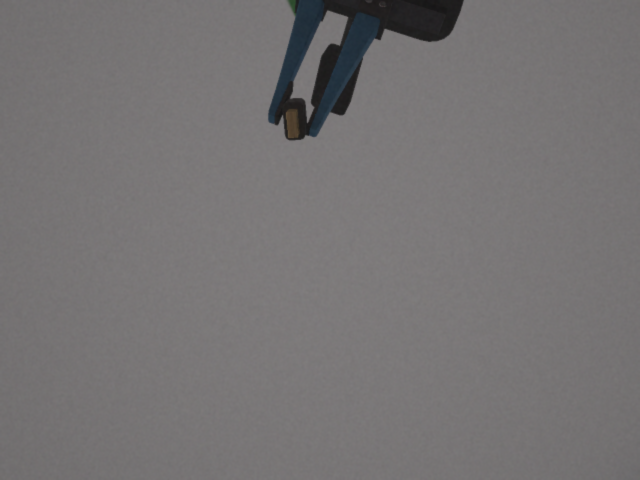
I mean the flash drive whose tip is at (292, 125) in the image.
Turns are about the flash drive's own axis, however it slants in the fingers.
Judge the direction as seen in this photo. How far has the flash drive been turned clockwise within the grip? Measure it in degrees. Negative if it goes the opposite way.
-21
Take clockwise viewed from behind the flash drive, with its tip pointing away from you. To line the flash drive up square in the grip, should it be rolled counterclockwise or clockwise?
counterclockwise
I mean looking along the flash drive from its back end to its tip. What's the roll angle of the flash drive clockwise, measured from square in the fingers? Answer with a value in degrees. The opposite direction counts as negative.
21
